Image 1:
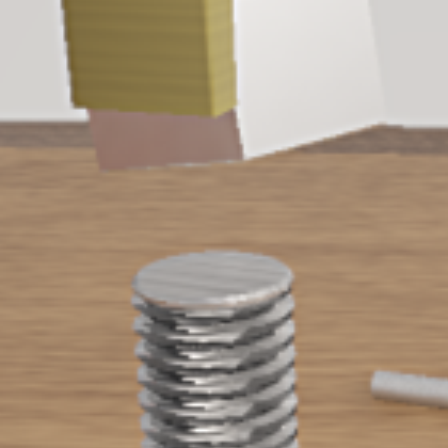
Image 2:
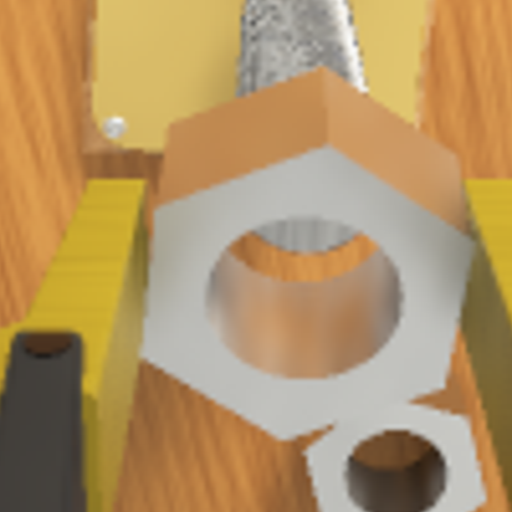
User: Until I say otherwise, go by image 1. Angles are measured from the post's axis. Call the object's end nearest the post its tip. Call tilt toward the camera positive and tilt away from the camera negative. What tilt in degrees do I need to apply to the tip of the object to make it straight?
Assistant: -4°
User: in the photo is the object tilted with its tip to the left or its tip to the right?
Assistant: right
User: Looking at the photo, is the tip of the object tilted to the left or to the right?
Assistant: To the right.
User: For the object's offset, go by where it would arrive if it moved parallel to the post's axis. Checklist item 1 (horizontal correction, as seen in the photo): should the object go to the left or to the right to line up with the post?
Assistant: Left
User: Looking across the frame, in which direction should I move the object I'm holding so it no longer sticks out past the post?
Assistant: To the left.
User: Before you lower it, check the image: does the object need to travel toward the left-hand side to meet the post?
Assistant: Yes
